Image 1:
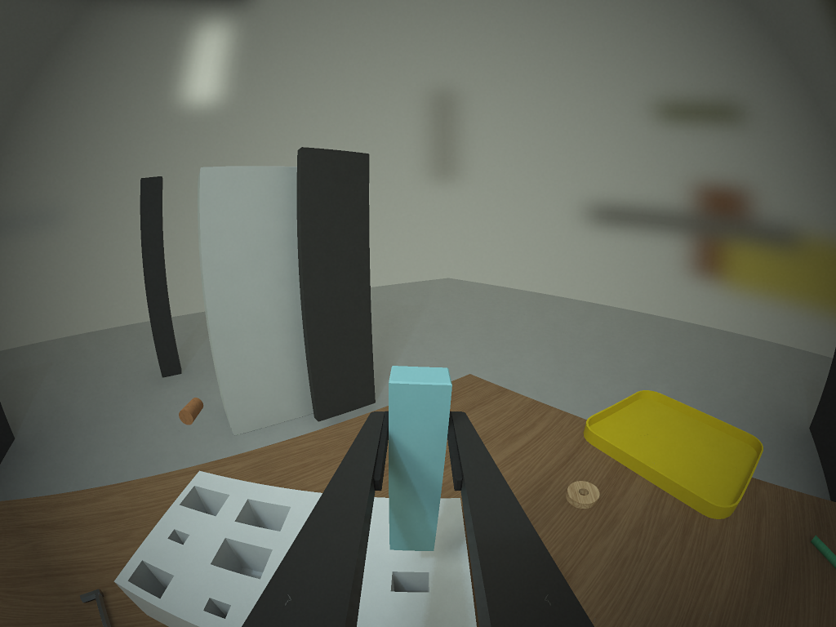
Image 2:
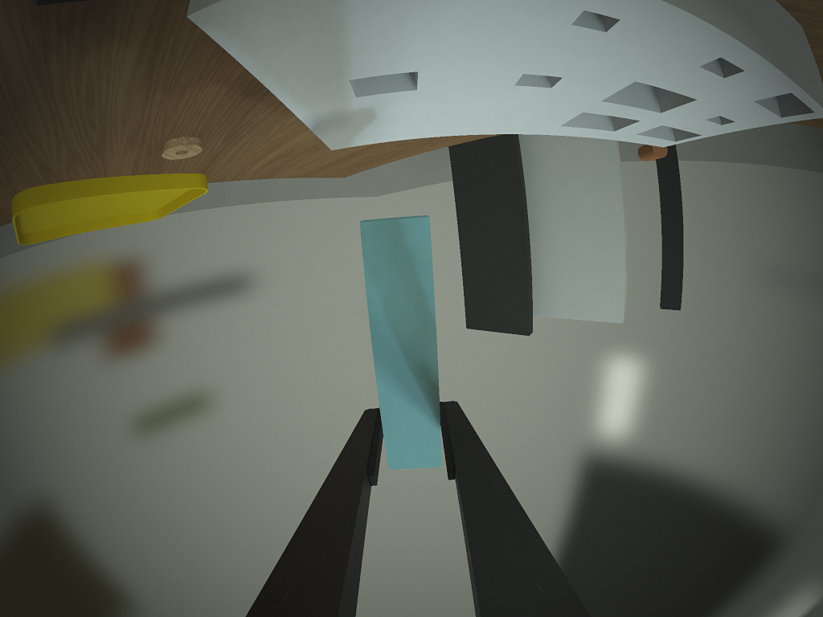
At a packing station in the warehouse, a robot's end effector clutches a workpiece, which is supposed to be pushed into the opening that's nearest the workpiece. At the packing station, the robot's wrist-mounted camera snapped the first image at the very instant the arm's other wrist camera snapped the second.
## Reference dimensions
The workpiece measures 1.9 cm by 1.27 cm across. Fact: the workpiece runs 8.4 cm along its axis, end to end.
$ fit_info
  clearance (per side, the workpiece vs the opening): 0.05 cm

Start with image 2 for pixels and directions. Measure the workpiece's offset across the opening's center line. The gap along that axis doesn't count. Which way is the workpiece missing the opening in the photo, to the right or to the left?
It's missing it to the left.
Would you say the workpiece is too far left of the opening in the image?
Yes
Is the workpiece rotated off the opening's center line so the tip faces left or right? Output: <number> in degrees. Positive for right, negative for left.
2
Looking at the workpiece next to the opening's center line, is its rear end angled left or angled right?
Left
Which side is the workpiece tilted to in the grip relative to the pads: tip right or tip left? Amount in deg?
2° right
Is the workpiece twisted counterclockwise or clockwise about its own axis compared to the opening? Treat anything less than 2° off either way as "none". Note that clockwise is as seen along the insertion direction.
none
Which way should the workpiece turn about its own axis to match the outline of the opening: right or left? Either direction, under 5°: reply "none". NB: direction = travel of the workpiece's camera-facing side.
none
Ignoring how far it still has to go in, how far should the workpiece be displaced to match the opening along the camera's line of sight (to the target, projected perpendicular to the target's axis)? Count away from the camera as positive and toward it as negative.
+1.5 mm
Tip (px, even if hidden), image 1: x=411, y=540
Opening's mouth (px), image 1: x=410, y=581
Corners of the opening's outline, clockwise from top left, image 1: x=392, y=571, x=428, y=572, x=429, y=592, x=390, y=591
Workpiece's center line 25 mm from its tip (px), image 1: x=413, y=505
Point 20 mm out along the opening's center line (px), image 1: x=409, y=563
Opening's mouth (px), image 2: x=384, y=84
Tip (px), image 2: x=395, y=218
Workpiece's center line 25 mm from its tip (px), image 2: x=401, y=302
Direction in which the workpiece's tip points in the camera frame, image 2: [-0.07, -0.97, -0.24]
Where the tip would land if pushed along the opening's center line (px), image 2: x=380, y=83
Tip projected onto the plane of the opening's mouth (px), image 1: x=412, y=584
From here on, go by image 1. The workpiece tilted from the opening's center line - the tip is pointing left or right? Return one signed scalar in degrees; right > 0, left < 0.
-2
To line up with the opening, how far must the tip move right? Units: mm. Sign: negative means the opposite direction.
-1.3
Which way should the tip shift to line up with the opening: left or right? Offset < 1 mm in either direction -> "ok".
Left
